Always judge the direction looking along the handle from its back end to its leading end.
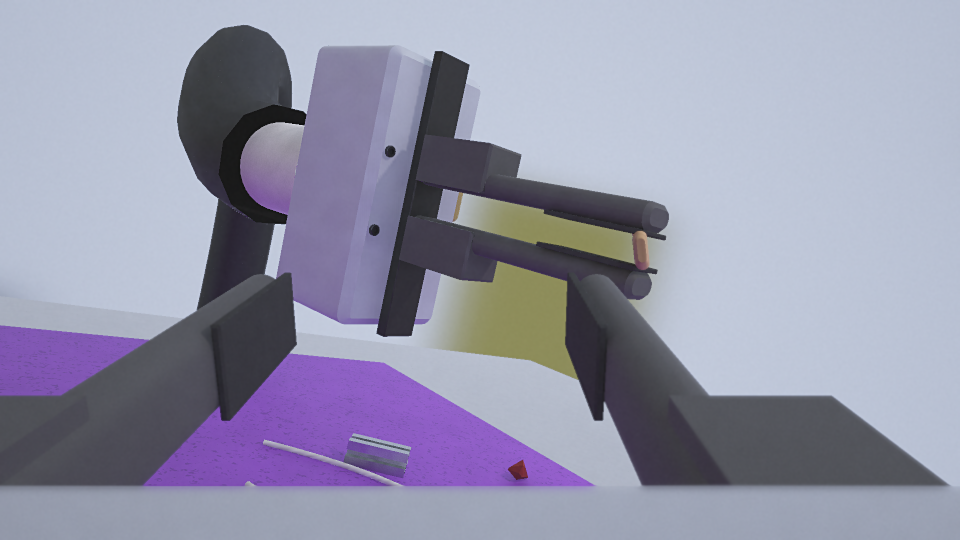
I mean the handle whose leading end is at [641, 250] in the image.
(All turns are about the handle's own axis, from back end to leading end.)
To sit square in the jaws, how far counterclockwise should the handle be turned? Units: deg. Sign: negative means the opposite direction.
19.6
